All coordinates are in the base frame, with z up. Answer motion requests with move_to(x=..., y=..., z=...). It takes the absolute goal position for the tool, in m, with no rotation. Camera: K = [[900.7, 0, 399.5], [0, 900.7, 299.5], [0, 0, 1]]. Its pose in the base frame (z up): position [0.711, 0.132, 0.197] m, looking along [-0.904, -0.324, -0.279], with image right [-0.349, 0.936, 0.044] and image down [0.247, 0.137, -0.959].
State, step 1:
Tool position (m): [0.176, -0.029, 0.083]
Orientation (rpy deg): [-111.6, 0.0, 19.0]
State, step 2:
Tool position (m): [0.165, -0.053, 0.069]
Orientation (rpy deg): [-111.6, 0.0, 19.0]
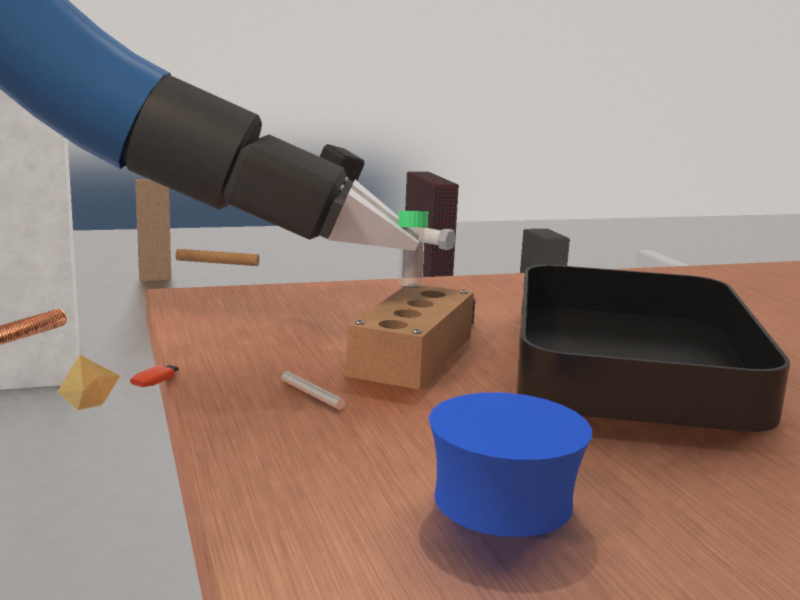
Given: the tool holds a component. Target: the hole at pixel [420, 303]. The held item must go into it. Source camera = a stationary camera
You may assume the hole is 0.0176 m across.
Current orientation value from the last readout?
[-111.6, 0.0, 19.0]
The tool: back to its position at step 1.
move_to(x=0.176, y=-0.029, z=0.083)
